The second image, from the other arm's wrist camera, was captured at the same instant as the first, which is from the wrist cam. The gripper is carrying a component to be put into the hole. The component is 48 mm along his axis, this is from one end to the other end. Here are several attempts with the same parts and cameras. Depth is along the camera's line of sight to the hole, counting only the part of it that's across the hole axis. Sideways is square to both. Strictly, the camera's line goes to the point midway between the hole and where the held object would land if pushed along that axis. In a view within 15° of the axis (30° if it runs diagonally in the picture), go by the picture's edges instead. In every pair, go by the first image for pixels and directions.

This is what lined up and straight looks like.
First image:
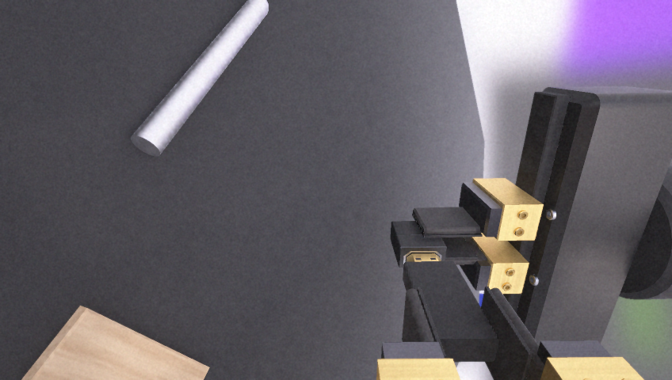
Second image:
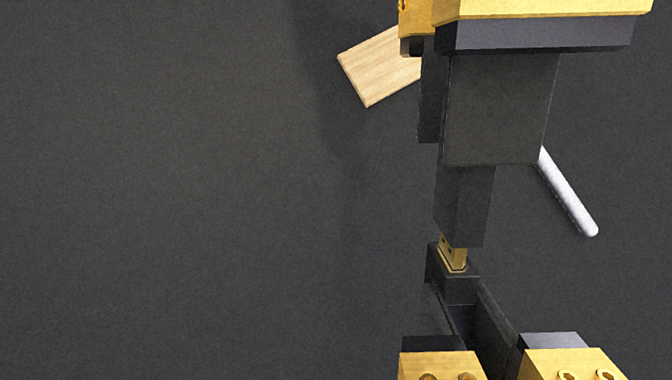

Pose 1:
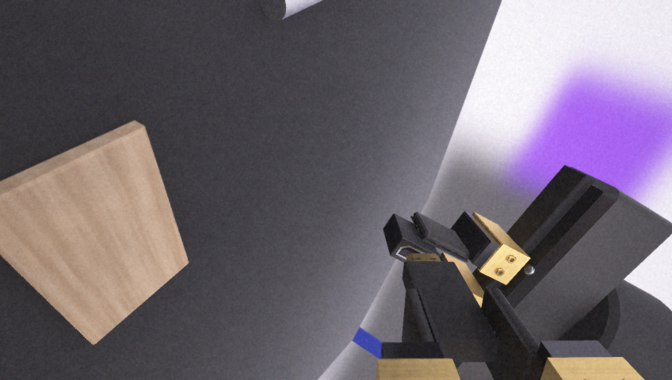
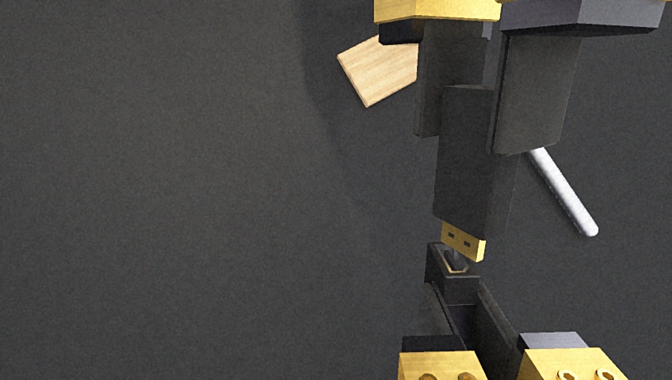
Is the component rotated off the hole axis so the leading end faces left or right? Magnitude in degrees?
0°

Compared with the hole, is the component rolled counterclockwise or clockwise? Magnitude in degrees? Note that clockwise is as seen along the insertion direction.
Counterclockwise, 28°
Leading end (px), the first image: (422, 257)

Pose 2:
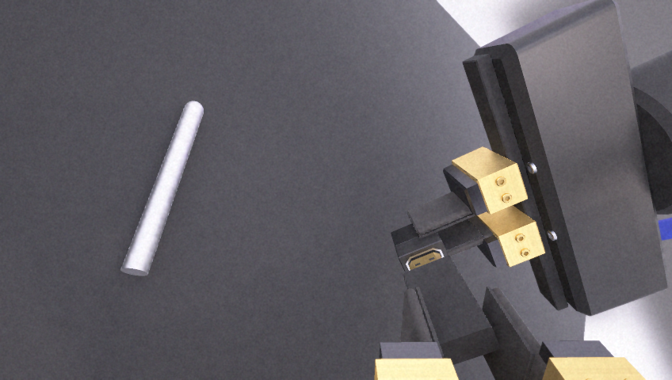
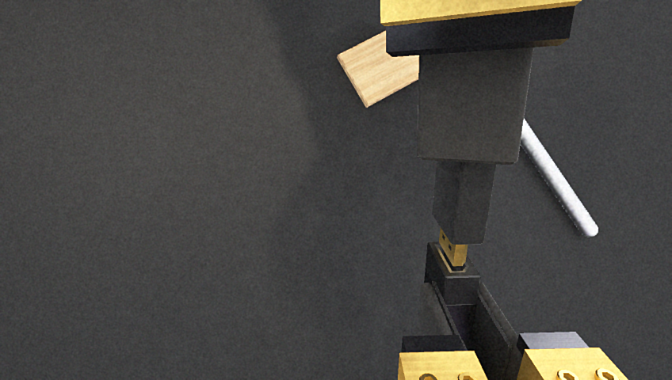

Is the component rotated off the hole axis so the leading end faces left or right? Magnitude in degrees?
0°

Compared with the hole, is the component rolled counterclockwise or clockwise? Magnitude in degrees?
0°
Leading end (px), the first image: (424, 260)
